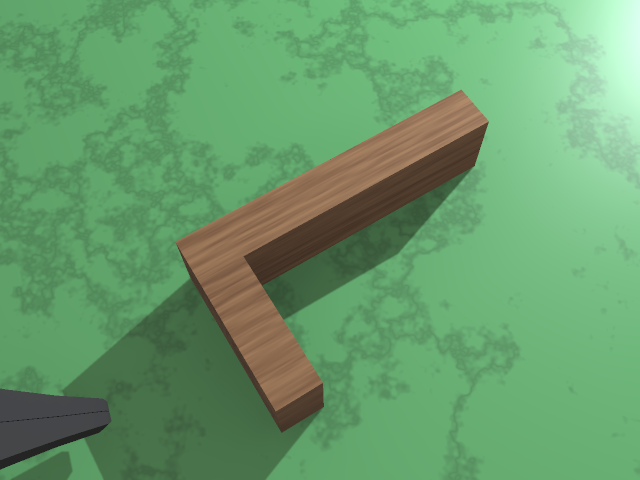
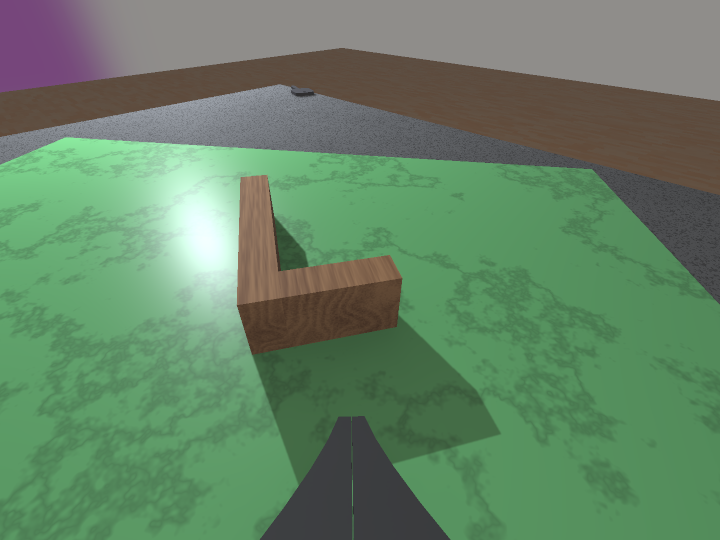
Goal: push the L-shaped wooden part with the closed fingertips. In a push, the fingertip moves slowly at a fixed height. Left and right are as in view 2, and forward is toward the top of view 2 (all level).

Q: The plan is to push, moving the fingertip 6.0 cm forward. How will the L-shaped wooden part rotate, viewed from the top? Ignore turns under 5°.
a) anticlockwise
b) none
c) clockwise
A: a

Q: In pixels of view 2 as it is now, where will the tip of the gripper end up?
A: (354, 291)

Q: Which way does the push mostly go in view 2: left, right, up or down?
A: up

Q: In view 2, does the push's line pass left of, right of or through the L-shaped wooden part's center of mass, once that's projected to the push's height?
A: Right of it

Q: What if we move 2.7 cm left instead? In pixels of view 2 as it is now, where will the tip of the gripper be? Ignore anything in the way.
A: (264, 425)

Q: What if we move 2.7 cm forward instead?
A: (353, 353)

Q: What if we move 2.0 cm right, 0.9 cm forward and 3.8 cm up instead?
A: (430, 319)
